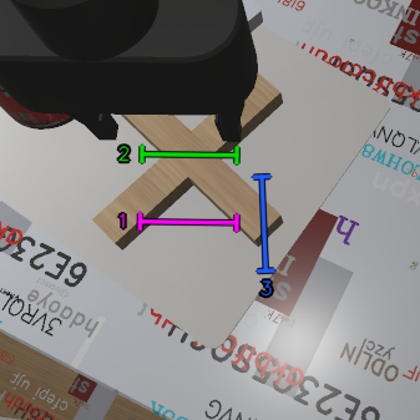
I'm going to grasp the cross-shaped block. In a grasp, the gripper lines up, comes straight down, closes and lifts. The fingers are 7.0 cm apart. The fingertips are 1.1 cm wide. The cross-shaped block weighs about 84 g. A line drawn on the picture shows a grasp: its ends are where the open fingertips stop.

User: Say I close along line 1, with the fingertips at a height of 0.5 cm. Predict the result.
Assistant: A finger hits the cross-shaped block on the way in.
